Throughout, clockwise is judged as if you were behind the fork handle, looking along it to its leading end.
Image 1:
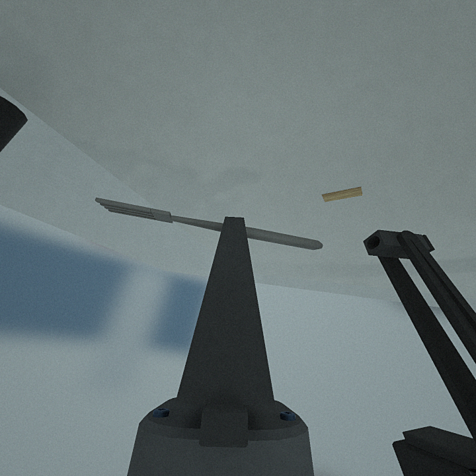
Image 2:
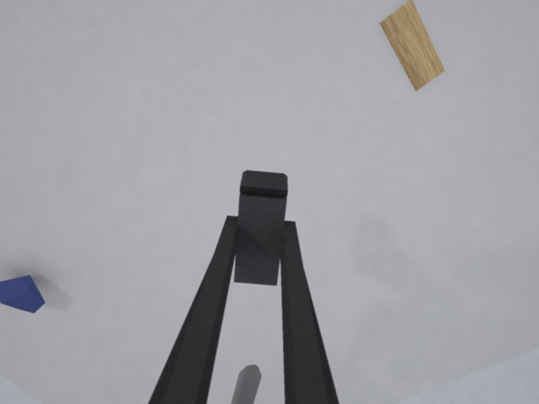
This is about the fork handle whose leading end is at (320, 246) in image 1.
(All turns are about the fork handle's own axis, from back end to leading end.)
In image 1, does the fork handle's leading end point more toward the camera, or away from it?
away
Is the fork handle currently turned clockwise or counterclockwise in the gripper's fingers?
clockwise
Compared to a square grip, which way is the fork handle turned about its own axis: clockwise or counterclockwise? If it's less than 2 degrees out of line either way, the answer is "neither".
clockwise
